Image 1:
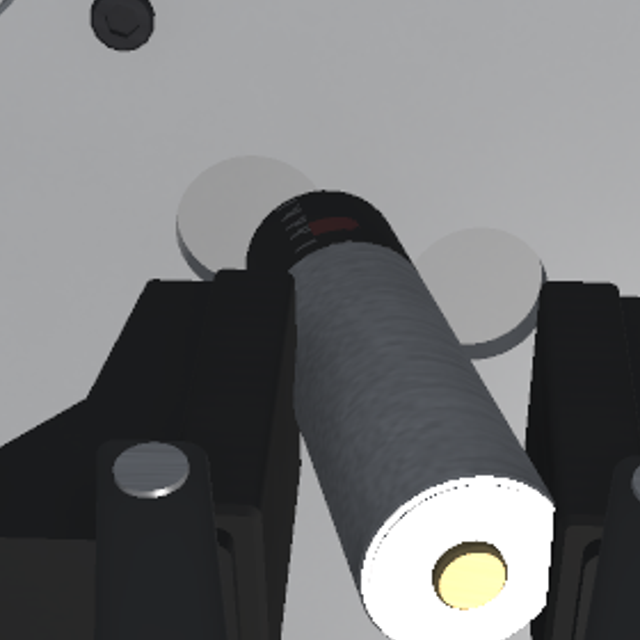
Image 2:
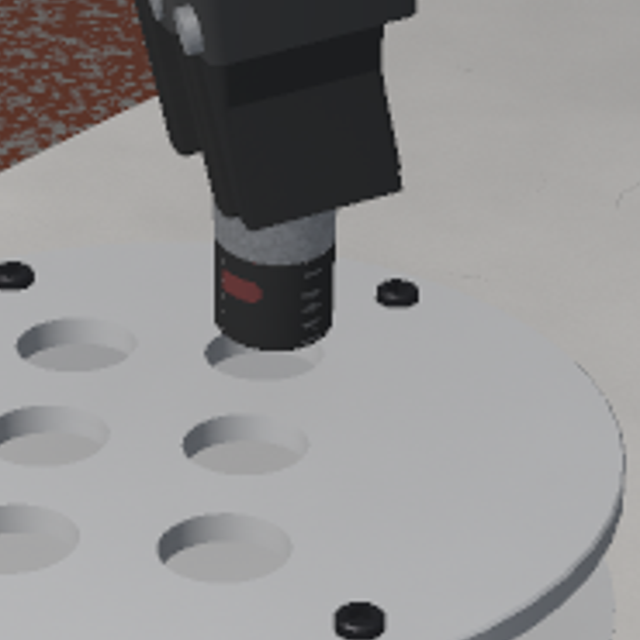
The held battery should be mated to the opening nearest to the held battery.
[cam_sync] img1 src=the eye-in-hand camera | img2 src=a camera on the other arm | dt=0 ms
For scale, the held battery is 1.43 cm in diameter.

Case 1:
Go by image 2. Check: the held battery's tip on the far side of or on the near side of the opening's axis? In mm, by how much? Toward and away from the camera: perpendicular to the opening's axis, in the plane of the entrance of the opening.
6 mm to the near side
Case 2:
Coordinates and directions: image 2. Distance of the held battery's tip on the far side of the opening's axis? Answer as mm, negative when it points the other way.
-6
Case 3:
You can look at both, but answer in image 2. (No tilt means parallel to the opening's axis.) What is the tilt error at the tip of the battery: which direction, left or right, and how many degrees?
Left, 2°
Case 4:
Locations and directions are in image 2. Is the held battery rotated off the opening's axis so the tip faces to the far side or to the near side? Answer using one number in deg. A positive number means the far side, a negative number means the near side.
8
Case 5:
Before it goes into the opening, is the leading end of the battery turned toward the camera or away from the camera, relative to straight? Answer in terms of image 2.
away
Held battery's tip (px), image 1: [322, 261]
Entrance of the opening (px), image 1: [253, 228]
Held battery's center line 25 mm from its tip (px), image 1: [381, 388]
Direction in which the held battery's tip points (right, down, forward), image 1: [-0.28, -0.50, 0.82]
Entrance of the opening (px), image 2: [264, 352]
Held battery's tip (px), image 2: [273, 319]
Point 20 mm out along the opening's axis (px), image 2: [260, 202]
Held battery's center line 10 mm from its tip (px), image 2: [274, 249]
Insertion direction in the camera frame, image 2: [-0.05, 0.79, 0.60]
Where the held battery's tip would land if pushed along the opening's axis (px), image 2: [274, 375]
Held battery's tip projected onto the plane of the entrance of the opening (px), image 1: [317, 229]
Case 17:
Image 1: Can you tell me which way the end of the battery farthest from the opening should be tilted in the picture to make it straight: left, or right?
Left
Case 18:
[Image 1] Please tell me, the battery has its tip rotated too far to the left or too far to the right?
Too far to the left.
